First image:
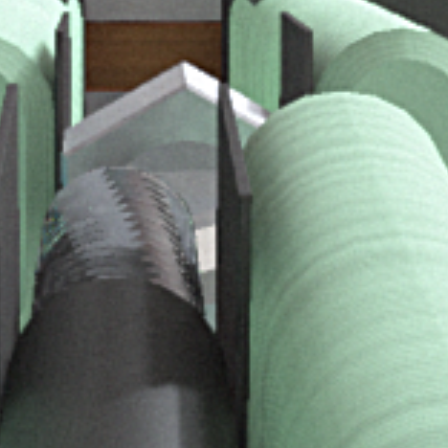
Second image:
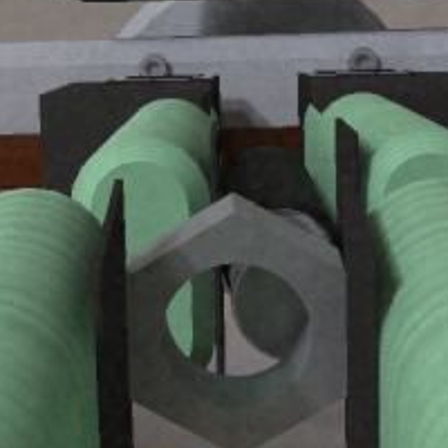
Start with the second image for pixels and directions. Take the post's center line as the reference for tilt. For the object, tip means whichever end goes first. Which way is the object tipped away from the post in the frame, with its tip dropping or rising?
rising
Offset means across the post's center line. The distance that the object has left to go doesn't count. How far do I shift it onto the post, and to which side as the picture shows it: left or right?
4.5 mm to the right
